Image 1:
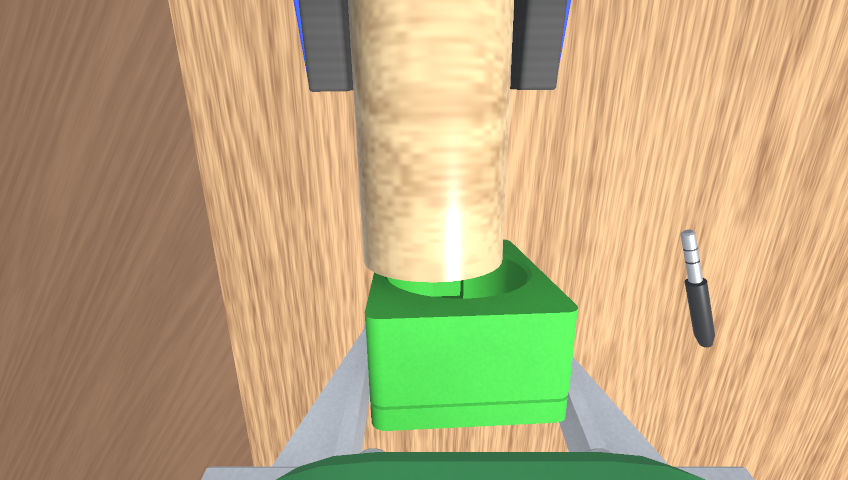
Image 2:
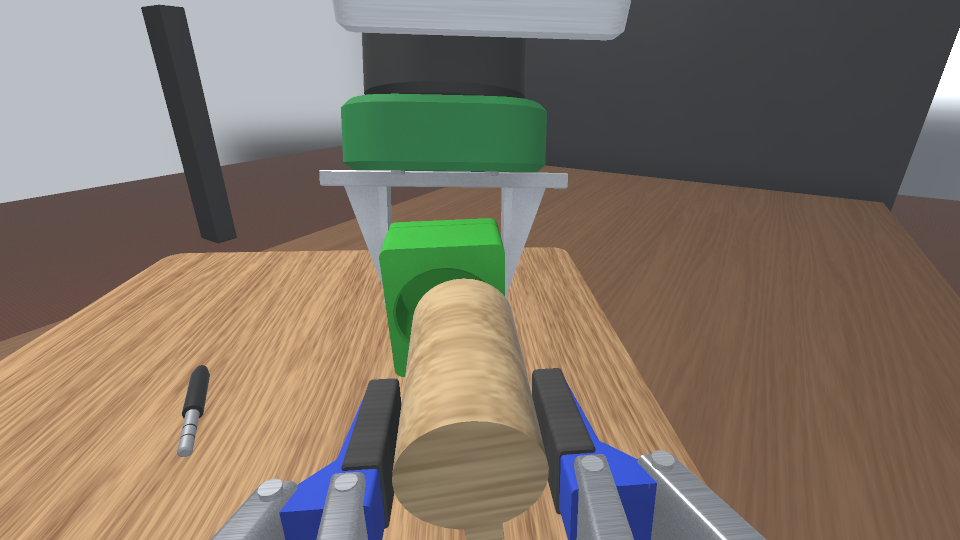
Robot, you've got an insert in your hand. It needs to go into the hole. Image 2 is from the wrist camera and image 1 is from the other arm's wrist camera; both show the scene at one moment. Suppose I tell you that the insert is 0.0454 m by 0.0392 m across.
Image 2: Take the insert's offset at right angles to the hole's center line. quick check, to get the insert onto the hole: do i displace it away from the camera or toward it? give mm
toward the camera, 2.0 mm

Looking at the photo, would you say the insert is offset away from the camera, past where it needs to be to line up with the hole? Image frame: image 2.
Yes

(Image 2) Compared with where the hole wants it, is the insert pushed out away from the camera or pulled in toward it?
Pushed out

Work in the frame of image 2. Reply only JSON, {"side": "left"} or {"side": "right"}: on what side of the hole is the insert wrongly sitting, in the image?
{"side": "right"}

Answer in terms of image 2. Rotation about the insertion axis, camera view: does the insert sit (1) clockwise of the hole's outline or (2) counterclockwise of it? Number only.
2
